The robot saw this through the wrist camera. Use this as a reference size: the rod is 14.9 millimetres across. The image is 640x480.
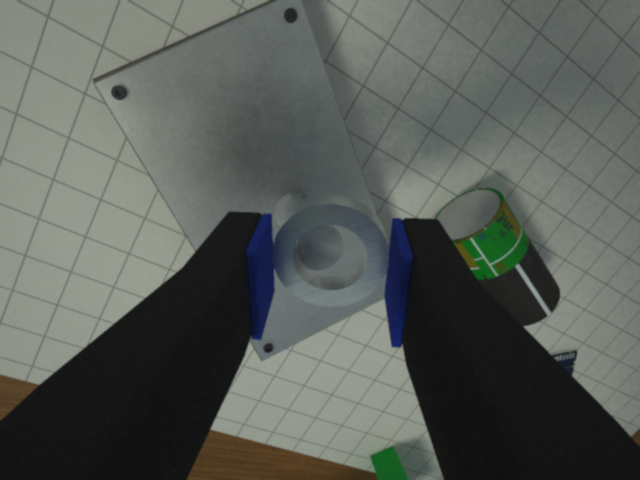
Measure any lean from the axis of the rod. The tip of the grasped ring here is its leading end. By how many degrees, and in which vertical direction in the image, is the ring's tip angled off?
5.2° up
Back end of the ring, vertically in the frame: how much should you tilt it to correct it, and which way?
5.2°, up
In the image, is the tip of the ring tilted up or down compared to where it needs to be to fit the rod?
up
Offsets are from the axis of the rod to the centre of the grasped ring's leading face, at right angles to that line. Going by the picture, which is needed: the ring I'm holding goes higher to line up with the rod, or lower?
lower
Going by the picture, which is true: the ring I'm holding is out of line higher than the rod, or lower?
higher
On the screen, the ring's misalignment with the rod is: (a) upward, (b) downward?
(a) upward
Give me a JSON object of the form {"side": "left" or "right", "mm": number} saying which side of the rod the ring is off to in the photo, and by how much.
{"side": "right", "mm": 1}
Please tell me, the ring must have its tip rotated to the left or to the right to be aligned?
To the left.
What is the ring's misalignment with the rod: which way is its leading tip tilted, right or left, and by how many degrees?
Right, 18.9 degrees
